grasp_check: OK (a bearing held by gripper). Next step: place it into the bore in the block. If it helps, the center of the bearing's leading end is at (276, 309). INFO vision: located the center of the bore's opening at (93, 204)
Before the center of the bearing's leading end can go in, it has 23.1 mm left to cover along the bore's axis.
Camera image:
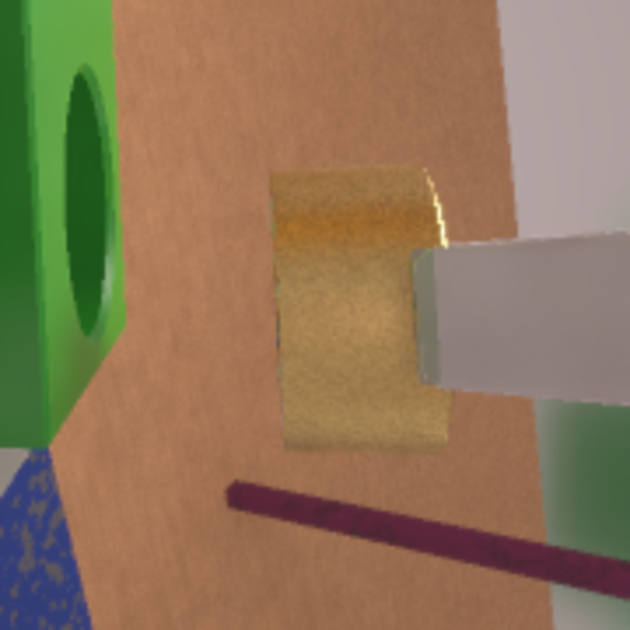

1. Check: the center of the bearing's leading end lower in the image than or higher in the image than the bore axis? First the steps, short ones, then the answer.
Leading end at (276, 309), bore at (93, 204)
Gap along the axis ≈ 23.1 mm
Pushed straight in, it lands at (95, 309)
Its miss has a component of 104.9 px toward the bottom of the picture
Scale that way ≈ 7.51 px/mm
Offset = 104.9 / 7.51 = 14.0 mm
Final answer: lower
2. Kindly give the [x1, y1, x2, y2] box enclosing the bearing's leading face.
[270, 172, 284, 451]
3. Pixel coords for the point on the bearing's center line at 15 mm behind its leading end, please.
(405, 307)
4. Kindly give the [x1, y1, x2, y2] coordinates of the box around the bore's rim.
[66, 72, 113, 336]
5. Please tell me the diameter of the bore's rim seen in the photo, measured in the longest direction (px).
265 px
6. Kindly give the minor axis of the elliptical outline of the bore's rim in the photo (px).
47 px
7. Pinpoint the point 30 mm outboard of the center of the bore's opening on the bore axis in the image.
(330, 196)
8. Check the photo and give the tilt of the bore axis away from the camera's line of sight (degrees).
80°
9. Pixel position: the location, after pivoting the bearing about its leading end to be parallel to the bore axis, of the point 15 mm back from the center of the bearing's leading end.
(405, 309)
